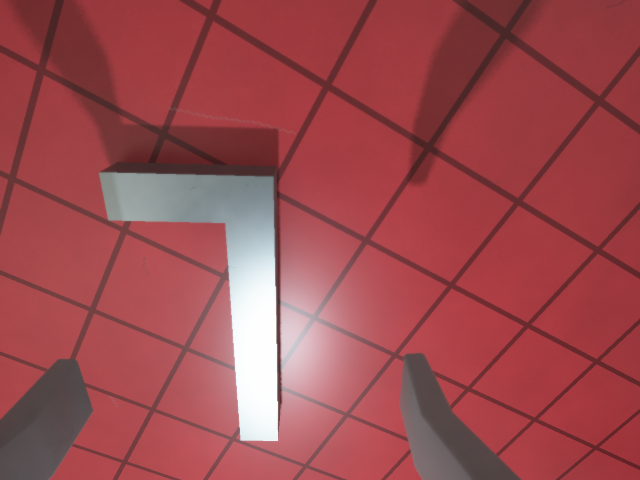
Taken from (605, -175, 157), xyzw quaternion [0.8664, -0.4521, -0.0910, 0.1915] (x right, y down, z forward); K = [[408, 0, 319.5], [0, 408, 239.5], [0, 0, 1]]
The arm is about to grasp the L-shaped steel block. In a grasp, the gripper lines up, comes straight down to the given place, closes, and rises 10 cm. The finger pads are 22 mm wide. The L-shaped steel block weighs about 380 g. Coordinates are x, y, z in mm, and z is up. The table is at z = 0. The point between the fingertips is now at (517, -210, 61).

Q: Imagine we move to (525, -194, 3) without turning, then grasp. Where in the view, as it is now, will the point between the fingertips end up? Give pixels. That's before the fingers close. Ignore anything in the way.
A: (241, 256)

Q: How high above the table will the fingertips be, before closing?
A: 3 mm

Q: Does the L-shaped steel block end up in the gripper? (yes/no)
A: yes
